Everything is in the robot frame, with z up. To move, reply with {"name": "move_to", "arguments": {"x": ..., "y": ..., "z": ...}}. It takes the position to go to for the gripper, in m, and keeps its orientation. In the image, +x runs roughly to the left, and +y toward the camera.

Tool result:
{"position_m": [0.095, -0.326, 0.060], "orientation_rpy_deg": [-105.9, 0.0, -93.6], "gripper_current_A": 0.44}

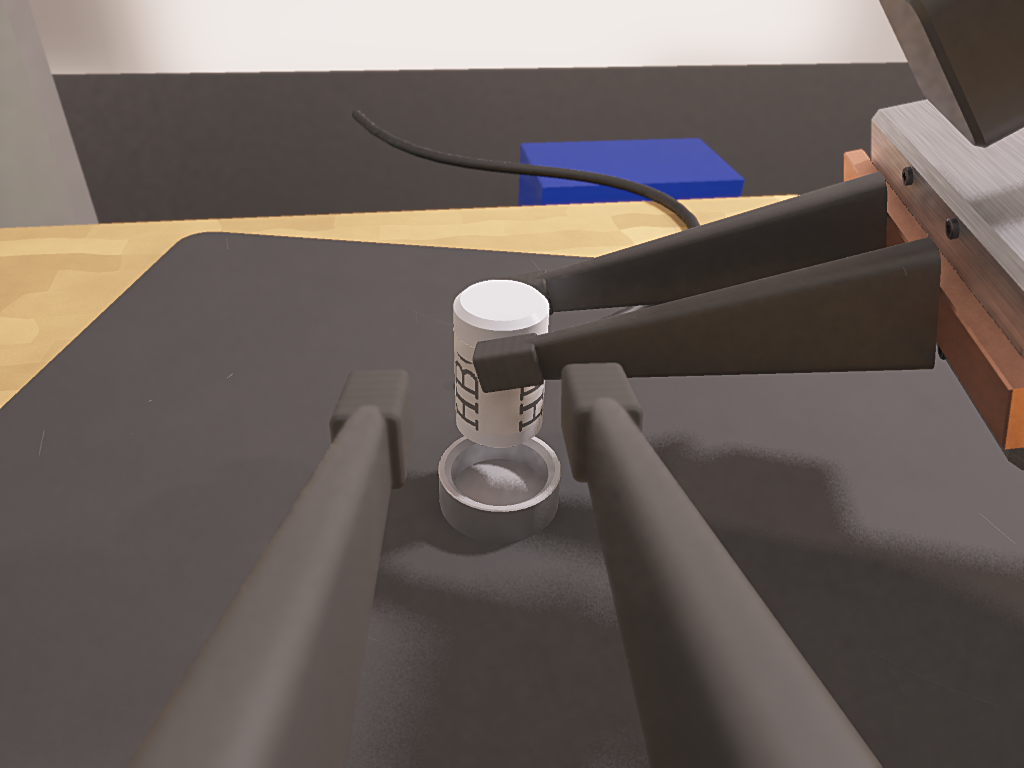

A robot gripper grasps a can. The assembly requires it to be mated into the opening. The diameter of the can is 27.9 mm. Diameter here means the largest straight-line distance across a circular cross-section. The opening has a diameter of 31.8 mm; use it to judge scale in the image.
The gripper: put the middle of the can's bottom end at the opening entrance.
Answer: {"name": "move_to", "arguments": {"x": 0.094, "y": -0.317, "z": 0.049}}

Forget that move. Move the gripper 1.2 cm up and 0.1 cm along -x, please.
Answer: {"name": "move_to", "arguments": {"x": 0.094, "y": -0.326, "z": 0.072}}
